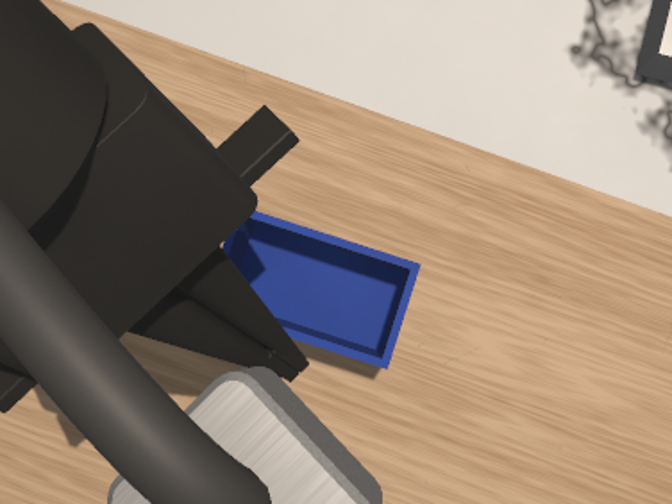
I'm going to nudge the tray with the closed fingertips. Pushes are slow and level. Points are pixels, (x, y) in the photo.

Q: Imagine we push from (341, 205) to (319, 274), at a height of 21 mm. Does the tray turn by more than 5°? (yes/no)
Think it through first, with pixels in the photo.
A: In the photo, it goes mostly down.
The center of mass is at (315, 286).
The push's line passes through the center of mass.
Pushing down, through the center of mass, slides it with almost no turn.
Answer: no
